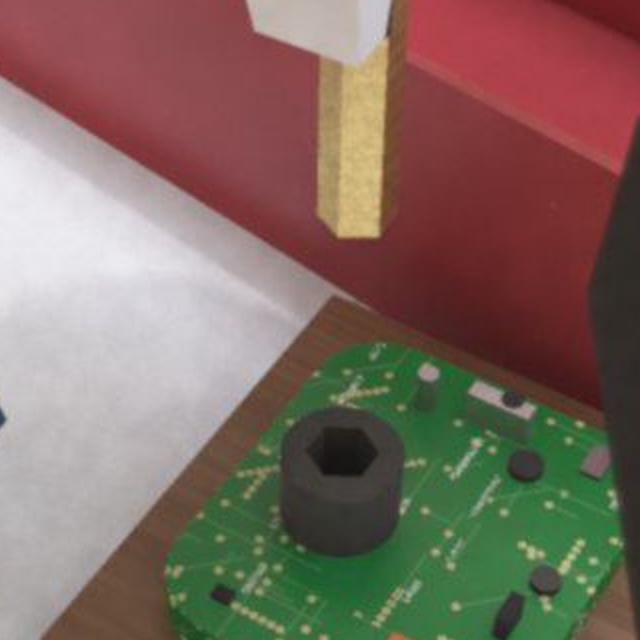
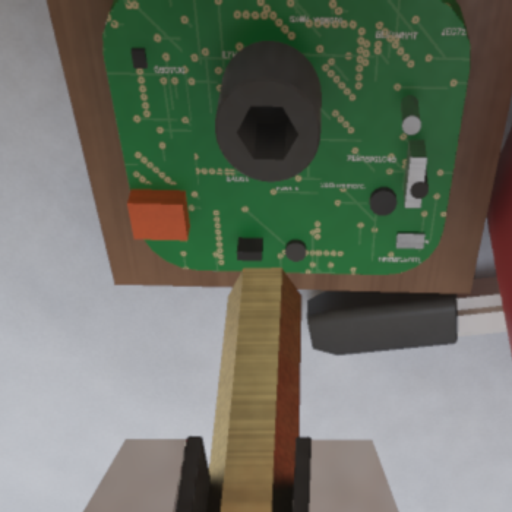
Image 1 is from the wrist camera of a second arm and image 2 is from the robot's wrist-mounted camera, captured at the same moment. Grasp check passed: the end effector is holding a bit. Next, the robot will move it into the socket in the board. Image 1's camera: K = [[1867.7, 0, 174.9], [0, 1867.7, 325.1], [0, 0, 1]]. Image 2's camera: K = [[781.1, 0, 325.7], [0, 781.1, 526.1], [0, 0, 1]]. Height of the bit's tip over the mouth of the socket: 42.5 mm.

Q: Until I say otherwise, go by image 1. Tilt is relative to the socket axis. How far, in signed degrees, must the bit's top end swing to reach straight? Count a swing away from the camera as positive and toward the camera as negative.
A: -2°
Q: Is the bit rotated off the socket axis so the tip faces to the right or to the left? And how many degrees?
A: 1 degree right
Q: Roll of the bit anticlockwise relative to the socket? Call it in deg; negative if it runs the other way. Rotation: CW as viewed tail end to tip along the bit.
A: 2
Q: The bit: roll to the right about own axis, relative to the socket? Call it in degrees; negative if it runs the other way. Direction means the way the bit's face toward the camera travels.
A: 2
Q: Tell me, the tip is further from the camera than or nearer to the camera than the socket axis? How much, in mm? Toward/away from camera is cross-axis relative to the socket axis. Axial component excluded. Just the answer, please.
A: 2.3 mm further
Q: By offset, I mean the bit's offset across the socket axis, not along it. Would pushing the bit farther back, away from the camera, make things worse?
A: Yes
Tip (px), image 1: (357, 217)
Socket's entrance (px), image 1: (342, 451)
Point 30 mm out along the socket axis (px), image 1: (352, 301)
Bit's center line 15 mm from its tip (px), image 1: (360, 122)
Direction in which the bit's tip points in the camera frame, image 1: [0.04, 0.72, 0.70]
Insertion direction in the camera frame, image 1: [0.02, 0.69, 0.72]
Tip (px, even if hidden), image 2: (265, 293)
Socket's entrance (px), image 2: (267, 133)
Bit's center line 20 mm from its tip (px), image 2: (258, 397)
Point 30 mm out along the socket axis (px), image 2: (256, 243)
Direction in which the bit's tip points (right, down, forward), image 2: [-0.01, -0.80, 0.60]
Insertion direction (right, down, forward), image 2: [0.01, -0.82, 0.58]
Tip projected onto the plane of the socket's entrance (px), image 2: (279, 127)
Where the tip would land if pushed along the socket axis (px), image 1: (343, 439)
